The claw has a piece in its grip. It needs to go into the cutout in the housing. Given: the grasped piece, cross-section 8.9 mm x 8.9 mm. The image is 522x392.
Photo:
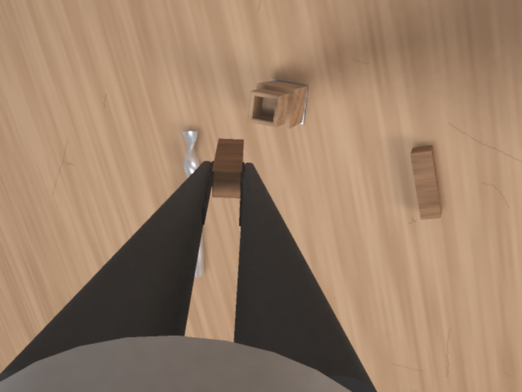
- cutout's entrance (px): (263, 109)
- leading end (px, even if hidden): (231, 150)
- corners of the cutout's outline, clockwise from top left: (254, 95), (275, 99), (272, 122), (251, 118)
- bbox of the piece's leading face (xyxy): [219, 139, 242, 161]
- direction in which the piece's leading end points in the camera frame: [-0.01, -0.41, 0.91]
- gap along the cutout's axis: 39 mm
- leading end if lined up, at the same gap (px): (226, 120)
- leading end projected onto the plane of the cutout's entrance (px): (267, 134)
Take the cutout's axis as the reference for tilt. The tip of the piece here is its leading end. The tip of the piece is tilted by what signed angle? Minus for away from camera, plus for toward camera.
-16°
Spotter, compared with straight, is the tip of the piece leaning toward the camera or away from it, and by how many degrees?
Away from the camera, 16°
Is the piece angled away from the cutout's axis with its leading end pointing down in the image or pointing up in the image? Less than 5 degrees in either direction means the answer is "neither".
up
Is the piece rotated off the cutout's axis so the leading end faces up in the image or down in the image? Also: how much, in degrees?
up, 15 degrees
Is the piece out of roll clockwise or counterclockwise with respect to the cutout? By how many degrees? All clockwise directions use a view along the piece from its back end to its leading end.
counterclockwise, 3 degrees
